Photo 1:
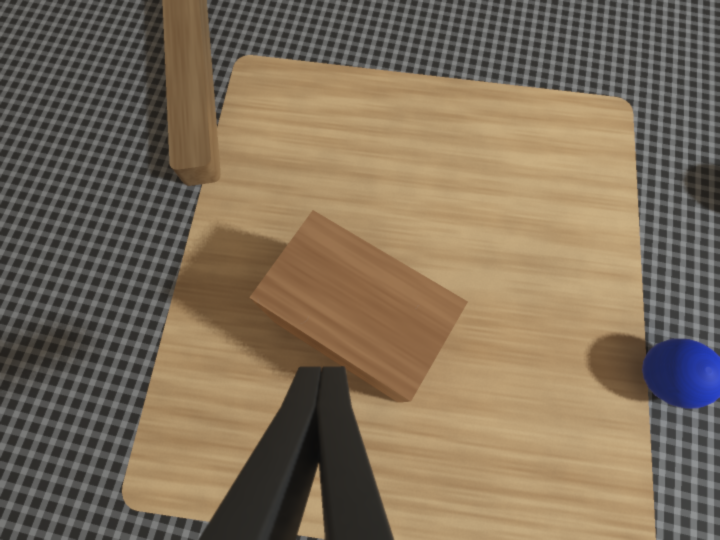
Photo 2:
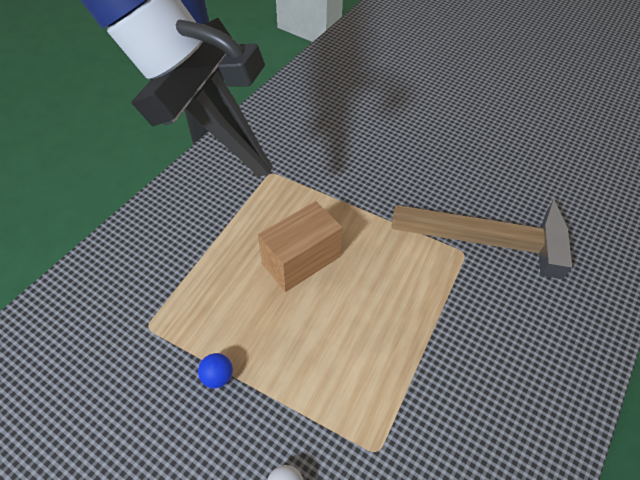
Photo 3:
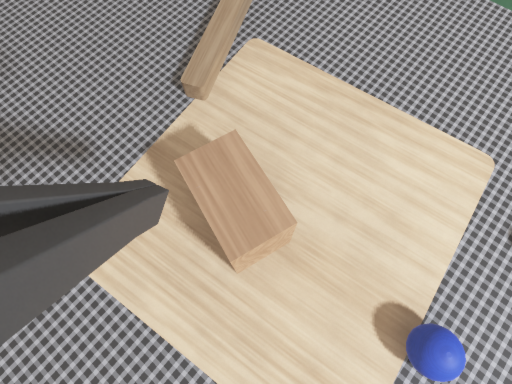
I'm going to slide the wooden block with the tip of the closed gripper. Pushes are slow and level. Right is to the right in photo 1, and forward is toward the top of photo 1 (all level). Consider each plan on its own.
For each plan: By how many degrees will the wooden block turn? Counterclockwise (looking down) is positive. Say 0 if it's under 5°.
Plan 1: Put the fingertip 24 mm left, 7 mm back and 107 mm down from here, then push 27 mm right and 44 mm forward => 0
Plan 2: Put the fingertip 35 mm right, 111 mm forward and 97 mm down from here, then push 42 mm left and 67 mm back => 39
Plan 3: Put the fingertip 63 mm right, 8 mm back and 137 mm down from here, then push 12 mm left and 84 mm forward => 26
